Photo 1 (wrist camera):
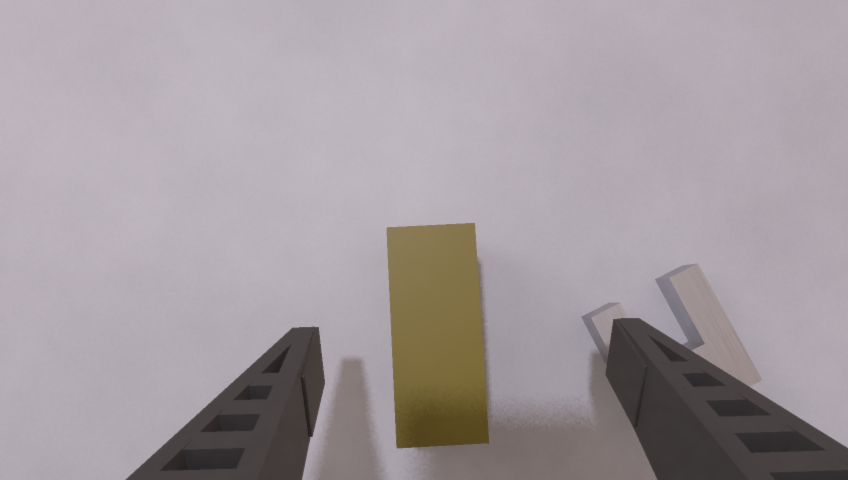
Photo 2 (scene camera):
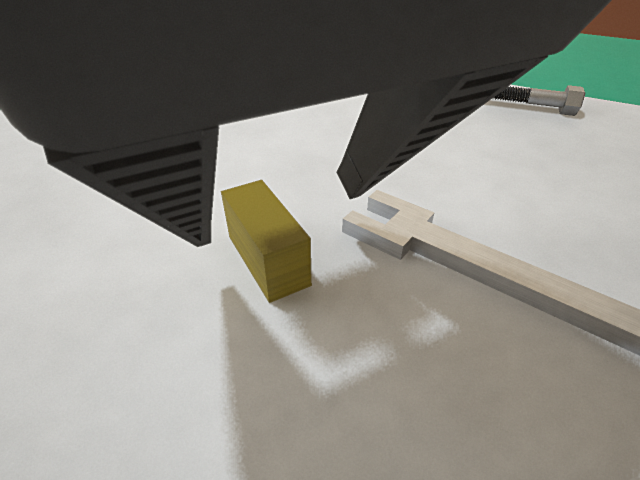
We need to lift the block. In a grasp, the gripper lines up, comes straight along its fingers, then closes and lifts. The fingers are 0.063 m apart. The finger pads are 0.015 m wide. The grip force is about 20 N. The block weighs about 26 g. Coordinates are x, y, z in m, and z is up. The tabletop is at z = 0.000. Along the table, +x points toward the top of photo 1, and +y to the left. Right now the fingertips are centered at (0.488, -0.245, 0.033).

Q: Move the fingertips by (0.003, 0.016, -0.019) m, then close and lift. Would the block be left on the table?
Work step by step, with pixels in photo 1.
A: Open fingertips: (272, 334) and (518, 327)
Their height above the table: 0.014 m
Way in: clear.
The fingers overlap it by 0.021 m from their tips.
Width at the pads: 0.021 m
Once gripped, the pads press on it head-on.
Weight: about 26 g
Center of mass: (434, 329)
The pads can hold that.
Answer: No.

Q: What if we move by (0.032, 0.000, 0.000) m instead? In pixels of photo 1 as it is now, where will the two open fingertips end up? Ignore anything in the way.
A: (325, 212) and (603, 205)

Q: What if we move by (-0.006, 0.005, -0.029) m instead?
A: (324, 368) and (555, 361)

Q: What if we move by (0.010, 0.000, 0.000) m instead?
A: (325, 309) and (609, 301)
